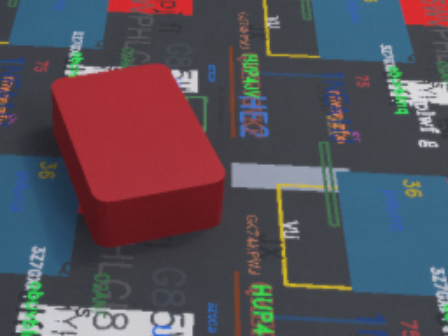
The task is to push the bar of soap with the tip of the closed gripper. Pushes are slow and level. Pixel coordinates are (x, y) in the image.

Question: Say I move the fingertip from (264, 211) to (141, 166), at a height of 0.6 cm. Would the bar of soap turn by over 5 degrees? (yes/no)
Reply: yes
